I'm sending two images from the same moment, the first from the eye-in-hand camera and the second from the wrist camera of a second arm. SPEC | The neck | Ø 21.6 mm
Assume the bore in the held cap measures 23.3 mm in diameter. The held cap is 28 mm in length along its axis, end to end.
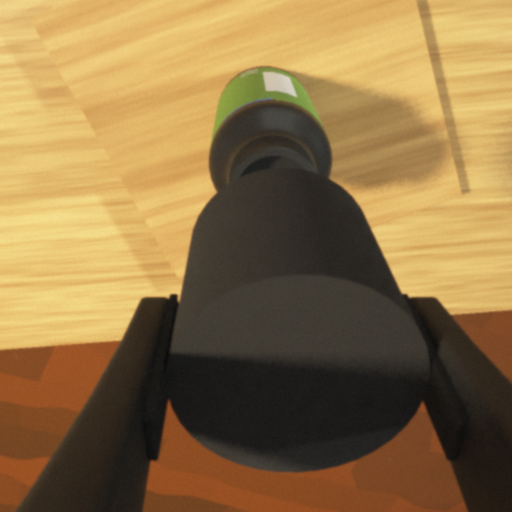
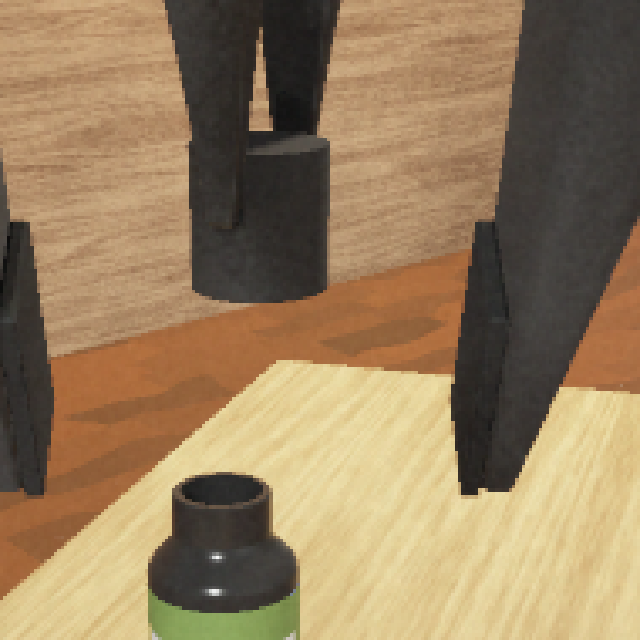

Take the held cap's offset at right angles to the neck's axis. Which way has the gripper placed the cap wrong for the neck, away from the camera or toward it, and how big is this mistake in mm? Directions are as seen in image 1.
Toward the camera, 9 mm.
